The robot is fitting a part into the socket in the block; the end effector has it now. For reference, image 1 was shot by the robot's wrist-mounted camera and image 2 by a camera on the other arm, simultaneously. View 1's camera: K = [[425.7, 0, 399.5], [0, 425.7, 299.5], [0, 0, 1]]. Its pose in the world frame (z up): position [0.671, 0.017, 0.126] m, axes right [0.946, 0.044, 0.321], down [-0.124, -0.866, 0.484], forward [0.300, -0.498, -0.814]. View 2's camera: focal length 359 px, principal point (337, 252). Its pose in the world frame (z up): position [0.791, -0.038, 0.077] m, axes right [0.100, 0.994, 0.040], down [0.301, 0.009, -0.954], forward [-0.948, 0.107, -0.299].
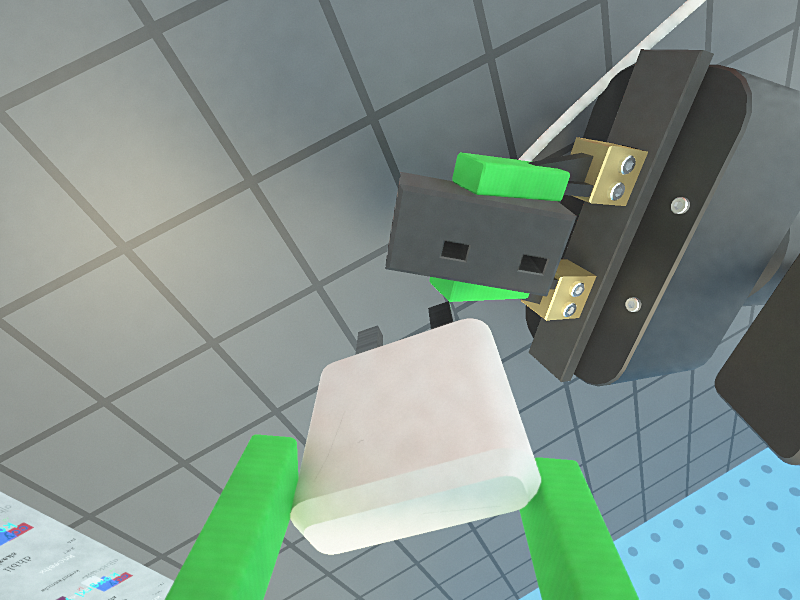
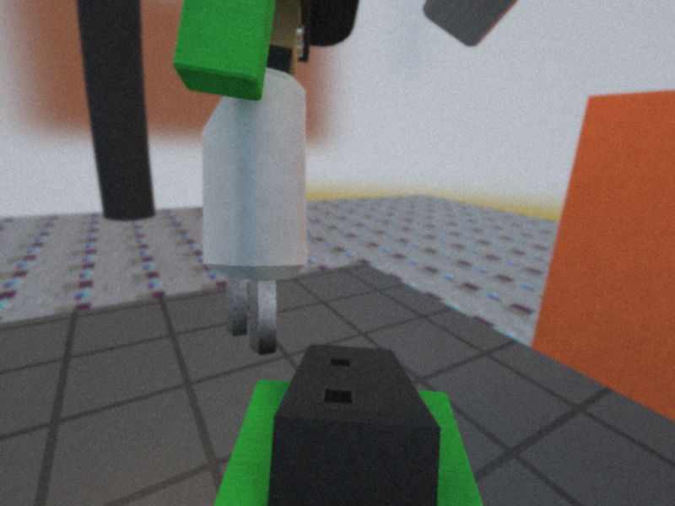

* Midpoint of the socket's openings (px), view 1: (494, 258)
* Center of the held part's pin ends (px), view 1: (405, 321)
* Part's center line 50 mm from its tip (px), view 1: (410, 465)
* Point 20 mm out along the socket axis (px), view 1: (509, 288)
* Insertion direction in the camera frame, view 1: [0.02, -0.45, 0.89]
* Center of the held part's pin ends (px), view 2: (248, 342)
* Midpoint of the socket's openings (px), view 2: (339, 375)
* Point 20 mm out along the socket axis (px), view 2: (345, 272)
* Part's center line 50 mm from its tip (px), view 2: (247, 145)
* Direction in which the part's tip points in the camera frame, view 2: [0.01, 1.00, -0.01]
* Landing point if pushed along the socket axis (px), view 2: (248, 345)
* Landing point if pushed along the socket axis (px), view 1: (405, 319)

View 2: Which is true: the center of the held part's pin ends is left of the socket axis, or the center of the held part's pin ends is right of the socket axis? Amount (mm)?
Left, 20.3 mm

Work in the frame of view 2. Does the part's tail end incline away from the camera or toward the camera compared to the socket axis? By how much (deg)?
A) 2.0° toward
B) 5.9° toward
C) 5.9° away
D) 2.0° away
A

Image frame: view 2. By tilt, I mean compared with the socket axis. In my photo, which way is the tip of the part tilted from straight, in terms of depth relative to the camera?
Away from the camera

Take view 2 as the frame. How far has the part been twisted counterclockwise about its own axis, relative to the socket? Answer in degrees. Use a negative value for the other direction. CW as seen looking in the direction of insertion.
31.8

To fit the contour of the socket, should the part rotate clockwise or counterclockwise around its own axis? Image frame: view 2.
Clockwise

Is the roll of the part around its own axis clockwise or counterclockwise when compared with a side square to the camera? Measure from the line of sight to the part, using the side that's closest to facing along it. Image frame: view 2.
Counterclockwise

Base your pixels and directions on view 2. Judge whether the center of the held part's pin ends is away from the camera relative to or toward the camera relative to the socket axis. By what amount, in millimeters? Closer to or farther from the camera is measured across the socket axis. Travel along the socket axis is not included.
Away, 23.7 mm

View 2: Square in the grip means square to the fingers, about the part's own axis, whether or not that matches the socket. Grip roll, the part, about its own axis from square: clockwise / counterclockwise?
Counterclockwise

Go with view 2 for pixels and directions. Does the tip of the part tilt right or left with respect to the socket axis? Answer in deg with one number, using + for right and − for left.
4.3

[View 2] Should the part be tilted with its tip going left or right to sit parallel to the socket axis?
Left
